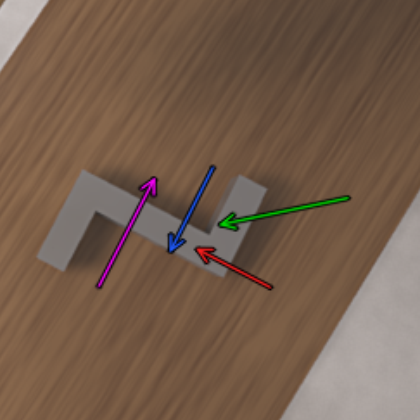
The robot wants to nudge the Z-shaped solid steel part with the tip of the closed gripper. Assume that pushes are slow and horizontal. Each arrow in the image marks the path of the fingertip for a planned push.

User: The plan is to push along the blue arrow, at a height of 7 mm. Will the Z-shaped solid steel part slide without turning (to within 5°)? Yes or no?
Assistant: No
